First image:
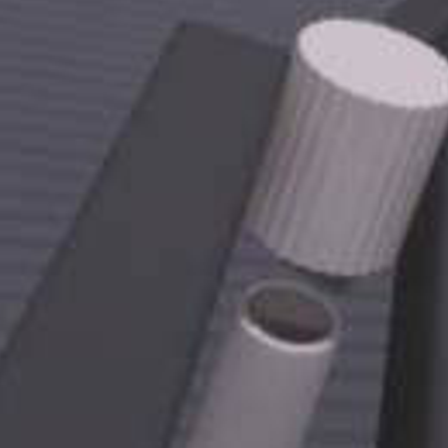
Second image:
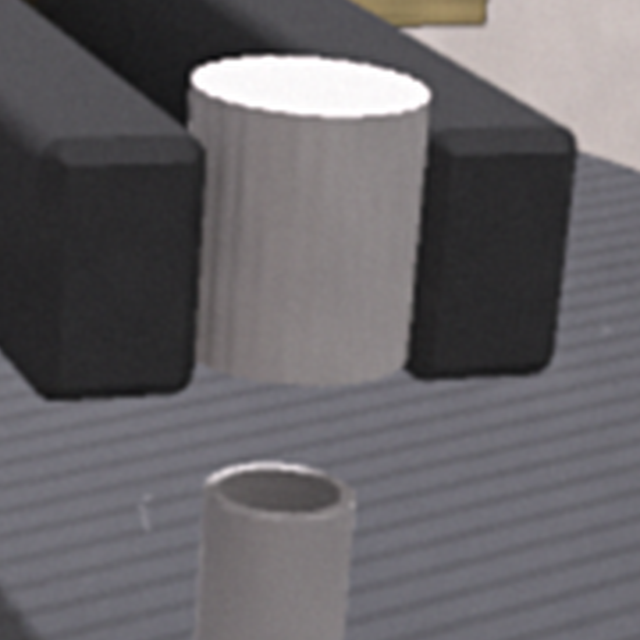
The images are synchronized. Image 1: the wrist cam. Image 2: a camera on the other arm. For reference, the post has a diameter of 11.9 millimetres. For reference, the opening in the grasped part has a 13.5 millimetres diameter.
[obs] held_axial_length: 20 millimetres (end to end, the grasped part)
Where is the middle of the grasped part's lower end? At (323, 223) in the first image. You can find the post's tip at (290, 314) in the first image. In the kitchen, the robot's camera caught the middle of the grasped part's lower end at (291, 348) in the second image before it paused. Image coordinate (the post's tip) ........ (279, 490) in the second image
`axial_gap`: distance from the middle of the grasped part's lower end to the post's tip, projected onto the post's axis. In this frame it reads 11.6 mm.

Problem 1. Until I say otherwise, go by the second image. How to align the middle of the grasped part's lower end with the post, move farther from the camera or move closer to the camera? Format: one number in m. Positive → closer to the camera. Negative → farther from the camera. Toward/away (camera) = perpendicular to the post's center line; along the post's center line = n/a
-0.0004
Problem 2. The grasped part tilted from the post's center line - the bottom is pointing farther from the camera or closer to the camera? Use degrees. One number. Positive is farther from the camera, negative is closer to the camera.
0
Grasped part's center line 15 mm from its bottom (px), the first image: (365, 103)
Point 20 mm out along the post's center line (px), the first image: (345, 158)
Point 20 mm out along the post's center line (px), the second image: (298, 239)
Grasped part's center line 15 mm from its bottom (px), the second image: (306, 153)
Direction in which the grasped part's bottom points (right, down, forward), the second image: [-0.07, 0.89, 0.45]
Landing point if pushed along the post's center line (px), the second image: (281, 491)
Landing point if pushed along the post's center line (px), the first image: (291, 312)
